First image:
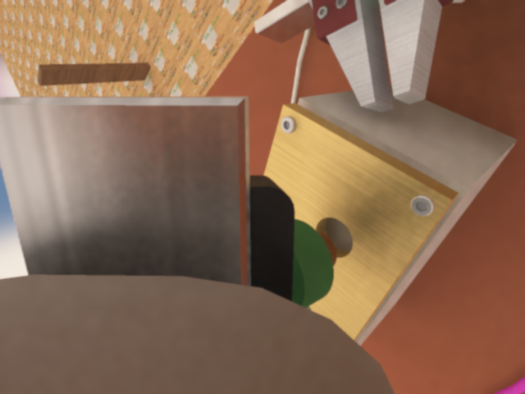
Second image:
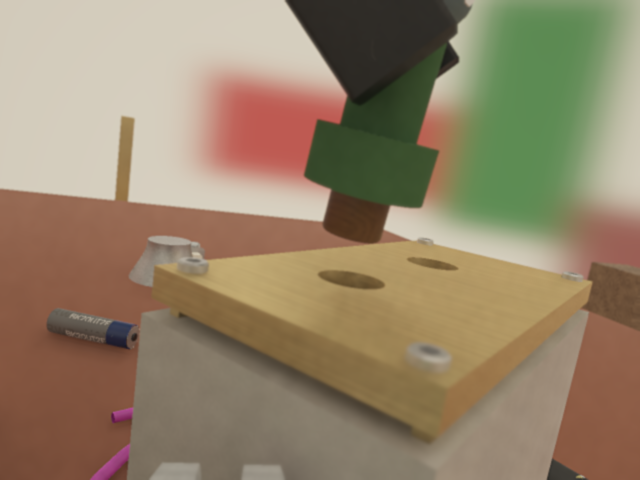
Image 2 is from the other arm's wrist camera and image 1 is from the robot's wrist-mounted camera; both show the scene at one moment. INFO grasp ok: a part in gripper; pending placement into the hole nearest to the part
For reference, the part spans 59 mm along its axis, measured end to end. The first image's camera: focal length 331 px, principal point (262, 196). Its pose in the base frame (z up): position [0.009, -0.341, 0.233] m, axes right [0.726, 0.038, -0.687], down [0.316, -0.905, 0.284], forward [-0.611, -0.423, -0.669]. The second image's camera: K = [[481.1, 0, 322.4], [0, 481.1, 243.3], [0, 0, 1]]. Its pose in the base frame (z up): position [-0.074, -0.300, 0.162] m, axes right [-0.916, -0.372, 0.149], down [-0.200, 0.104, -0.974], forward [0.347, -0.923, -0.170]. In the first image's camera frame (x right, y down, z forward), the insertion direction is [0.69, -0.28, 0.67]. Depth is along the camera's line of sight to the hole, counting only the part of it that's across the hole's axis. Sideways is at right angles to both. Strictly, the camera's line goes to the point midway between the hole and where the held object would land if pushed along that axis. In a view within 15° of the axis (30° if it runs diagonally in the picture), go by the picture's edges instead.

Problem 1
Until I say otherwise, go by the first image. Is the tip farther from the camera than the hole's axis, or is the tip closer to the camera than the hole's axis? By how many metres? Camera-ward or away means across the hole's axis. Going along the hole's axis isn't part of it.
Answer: 0.0014 m closer
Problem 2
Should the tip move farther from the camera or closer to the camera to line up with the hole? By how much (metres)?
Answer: 0.0014 m farther
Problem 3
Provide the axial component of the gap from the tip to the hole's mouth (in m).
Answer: 0.0107
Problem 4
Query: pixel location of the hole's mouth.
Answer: (333, 237)
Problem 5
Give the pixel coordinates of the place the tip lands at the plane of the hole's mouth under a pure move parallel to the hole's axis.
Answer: (337, 239)
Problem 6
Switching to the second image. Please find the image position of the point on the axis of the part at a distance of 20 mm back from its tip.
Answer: (373, 149)
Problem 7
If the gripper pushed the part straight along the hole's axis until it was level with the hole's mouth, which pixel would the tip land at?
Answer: (343, 277)
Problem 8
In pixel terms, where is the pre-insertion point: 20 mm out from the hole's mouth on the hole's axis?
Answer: (365, 195)
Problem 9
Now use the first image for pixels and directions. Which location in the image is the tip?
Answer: (321, 250)
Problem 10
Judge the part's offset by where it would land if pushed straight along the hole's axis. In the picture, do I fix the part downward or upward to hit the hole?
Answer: Fix it upward in the picture.
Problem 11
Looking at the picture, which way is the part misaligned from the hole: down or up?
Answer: Down
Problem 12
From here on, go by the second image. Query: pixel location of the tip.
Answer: (350, 233)
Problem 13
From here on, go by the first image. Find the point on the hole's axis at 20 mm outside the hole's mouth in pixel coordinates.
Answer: (301, 259)
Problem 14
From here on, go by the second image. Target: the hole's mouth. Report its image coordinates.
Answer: (351, 279)
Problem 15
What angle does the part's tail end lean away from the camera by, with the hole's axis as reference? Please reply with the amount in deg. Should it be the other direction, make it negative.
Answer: -5
